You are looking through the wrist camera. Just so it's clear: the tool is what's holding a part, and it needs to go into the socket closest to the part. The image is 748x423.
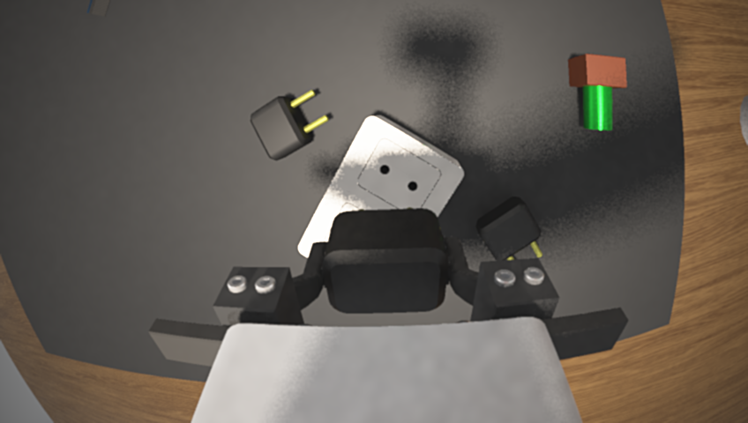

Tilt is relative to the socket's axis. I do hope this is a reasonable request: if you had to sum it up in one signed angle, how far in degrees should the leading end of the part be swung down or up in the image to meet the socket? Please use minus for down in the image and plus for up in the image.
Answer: -13°
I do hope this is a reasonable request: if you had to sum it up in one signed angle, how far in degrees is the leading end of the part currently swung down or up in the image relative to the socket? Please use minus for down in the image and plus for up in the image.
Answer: +13°
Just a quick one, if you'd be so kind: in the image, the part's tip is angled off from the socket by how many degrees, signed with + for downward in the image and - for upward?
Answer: -13°
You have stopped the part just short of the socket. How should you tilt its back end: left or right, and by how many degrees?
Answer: Left, 7°
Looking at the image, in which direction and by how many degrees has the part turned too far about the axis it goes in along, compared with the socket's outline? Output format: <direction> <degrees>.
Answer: counterclockwise 31
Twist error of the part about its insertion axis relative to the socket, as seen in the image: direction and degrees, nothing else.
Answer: counterclockwise 31°
